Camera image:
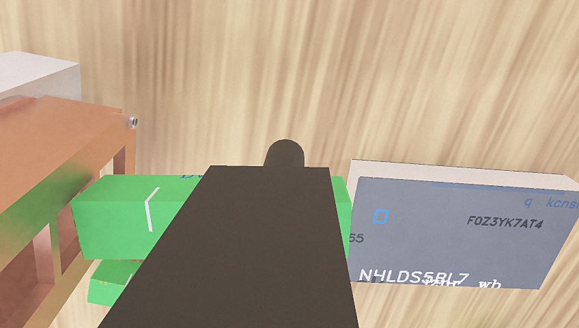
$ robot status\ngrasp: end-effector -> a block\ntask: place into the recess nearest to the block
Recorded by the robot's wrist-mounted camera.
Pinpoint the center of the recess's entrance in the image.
(79, 223)
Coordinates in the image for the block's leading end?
(92, 214)
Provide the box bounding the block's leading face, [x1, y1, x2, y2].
[69, 177, 111, 255]
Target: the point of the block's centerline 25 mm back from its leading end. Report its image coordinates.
(173, 215)
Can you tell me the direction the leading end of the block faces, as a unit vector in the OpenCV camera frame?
[-1.00, -0.01, 0.00]
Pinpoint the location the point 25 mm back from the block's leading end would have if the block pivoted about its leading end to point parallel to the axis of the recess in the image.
(175, 226)
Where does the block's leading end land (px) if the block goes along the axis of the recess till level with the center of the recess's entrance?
(84, 213)
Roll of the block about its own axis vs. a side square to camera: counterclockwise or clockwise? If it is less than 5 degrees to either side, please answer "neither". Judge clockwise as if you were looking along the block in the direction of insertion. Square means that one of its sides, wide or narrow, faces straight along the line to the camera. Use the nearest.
Counterclockwise
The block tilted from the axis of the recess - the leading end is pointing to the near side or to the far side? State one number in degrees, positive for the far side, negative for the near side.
10
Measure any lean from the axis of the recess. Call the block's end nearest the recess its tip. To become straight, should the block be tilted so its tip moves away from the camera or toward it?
It should be tilted so its tip moves toward the camera.
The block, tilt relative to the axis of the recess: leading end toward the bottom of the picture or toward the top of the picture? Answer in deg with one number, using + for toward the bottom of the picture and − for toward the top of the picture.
8
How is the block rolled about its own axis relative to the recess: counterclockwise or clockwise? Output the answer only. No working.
Clockwise
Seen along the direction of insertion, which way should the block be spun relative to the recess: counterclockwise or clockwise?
It should be spun counterclockwise.
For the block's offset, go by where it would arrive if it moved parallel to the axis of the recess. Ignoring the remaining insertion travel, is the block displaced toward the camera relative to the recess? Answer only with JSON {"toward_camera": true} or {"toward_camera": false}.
{"toward_camera": false}
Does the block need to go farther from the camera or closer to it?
Closer to the camera, by 1.5 mm.
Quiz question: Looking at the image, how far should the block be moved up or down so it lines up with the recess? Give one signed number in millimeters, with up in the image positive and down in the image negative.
-3.1 mm
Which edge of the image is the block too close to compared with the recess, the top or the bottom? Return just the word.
top
